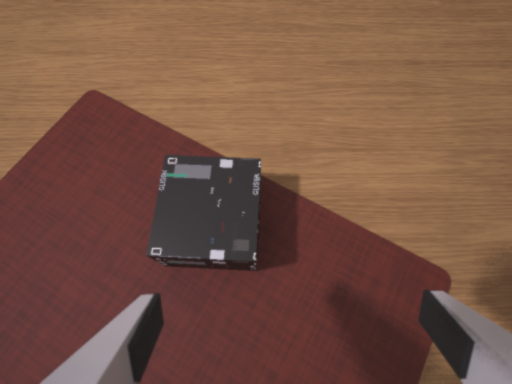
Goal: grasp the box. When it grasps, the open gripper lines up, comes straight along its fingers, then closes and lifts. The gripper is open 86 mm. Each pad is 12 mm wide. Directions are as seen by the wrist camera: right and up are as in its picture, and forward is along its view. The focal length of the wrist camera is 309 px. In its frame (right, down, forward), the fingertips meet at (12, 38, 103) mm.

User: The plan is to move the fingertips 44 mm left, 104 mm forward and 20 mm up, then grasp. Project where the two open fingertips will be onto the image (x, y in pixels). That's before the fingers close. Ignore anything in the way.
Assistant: (143, 219) and (271, 217)

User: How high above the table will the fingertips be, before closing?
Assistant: 29 mm

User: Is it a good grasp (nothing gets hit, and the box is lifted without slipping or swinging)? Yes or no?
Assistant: Yes
